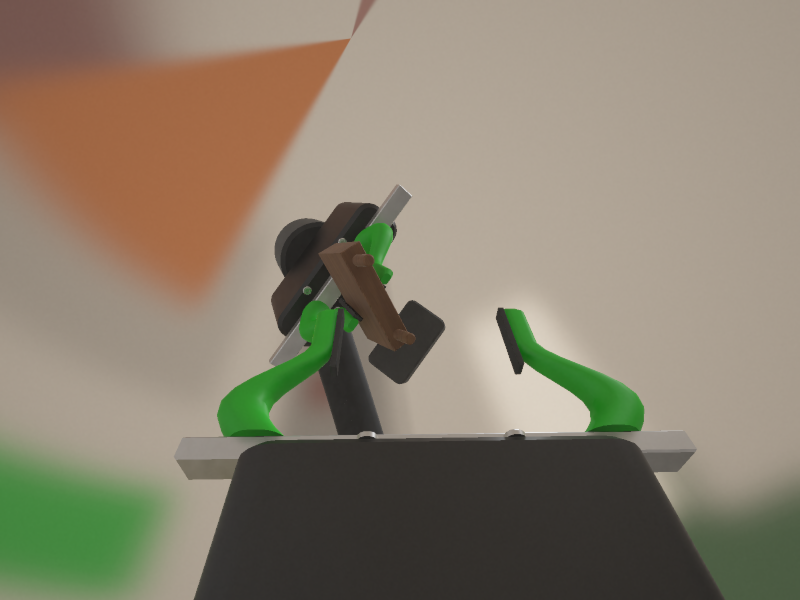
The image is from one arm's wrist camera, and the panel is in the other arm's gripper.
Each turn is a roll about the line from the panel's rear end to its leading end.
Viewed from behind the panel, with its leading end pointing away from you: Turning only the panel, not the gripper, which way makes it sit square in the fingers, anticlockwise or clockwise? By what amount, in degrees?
Clockwise, 25 degrees

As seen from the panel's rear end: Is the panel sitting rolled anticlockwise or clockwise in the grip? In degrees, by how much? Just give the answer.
Anticlockwise, 25 degrees
